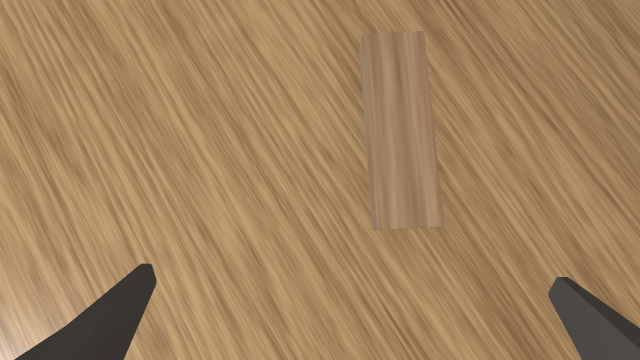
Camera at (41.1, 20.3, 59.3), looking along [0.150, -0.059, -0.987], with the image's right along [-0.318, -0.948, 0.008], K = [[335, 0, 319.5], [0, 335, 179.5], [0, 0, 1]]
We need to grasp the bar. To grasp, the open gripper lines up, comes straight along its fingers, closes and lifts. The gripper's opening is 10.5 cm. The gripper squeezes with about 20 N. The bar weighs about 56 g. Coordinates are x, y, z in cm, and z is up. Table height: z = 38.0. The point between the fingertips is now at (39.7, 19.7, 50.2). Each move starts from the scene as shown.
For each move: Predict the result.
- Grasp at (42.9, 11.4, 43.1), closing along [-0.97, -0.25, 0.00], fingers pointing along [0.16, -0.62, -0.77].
The fingers miss it, and close on air.
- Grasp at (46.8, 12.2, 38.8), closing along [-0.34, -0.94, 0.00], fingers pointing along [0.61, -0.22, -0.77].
It's held firmly, and lifts cleanly.
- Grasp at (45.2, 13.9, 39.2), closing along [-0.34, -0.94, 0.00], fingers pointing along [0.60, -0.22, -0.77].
It's held firmly, and lifts cleanly.
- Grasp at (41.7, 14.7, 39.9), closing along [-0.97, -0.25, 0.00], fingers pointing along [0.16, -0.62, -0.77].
It slips out of the fingers as they lift.
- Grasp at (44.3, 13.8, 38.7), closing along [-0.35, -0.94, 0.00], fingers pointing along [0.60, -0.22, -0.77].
It's held firmly, and lifts cleanly.
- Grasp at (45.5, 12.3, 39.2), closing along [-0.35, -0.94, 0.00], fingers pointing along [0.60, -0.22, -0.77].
It's held firmly, and lifts cleanly.
